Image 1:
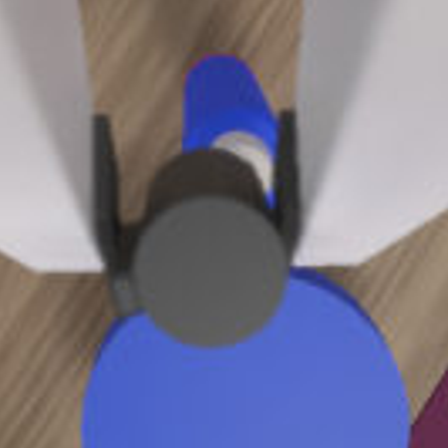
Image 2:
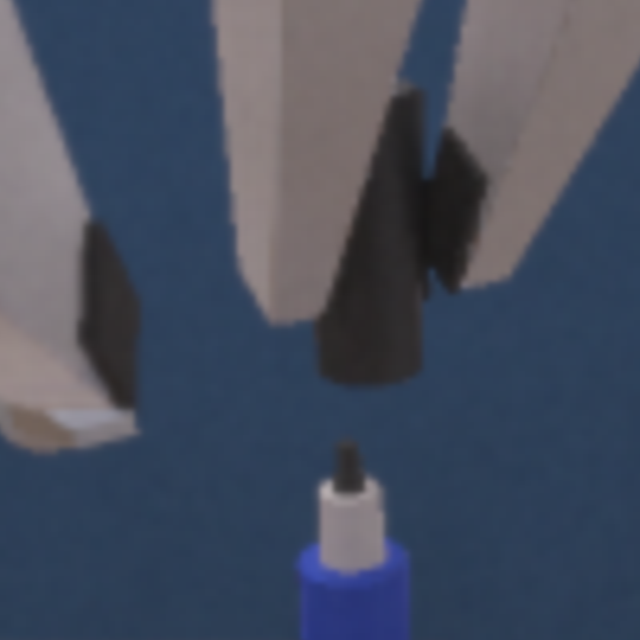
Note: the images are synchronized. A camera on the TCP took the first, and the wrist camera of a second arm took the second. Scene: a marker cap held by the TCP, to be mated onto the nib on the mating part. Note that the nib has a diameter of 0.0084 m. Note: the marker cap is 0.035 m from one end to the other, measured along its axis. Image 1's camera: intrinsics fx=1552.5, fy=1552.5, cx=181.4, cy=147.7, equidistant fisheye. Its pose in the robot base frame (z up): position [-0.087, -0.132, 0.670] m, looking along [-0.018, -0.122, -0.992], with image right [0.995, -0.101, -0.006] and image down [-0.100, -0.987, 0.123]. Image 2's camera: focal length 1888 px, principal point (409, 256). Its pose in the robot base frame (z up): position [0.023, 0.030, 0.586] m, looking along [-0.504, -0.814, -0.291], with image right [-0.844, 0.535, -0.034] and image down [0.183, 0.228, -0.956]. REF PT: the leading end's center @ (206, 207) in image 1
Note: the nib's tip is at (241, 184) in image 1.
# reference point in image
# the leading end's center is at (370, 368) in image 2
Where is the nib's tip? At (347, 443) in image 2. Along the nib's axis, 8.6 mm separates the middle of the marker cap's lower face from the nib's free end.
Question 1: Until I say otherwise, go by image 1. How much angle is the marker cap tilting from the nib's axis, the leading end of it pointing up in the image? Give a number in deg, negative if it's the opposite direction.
0
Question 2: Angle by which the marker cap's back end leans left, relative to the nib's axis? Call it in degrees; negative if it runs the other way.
0
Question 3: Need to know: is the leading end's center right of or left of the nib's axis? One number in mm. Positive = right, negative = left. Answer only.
-4.1
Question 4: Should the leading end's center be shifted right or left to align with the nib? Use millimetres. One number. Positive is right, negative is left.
4.1
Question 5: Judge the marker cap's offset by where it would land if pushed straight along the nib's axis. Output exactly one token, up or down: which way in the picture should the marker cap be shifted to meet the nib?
up
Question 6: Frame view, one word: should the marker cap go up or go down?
up
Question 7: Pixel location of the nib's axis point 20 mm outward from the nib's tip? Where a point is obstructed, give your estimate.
(248, 213)
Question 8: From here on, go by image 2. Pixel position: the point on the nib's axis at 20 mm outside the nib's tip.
(340, 288)
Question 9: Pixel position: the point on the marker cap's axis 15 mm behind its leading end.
(365, 252)
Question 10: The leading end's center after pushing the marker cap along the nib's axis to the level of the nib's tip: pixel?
(372, 433)
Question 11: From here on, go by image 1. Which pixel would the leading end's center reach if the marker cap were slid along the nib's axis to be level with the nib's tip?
(205, 195)
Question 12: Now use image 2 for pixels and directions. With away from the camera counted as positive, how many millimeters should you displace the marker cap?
-2.8 mm
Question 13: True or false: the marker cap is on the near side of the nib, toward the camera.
False
